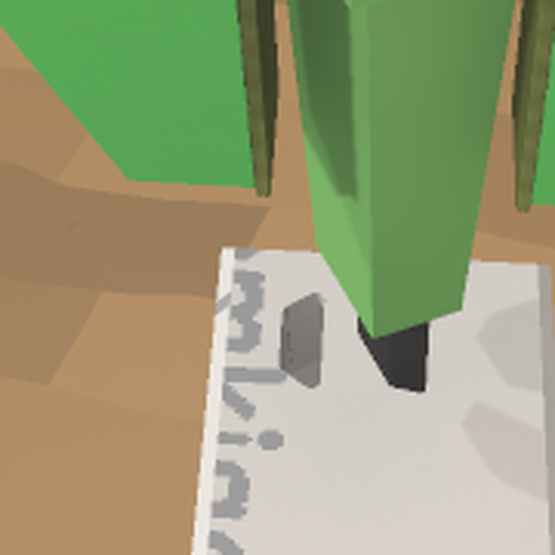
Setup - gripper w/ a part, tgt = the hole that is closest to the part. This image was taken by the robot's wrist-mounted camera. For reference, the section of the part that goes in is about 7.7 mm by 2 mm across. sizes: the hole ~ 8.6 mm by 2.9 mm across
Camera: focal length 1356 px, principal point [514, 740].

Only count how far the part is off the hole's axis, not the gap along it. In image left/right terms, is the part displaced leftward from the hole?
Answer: No

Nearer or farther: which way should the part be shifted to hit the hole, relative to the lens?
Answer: Farther

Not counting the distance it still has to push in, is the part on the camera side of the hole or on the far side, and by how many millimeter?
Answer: On the camera side, 5.0 mm.

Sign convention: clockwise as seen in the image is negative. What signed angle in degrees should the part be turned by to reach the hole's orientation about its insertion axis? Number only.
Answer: -26
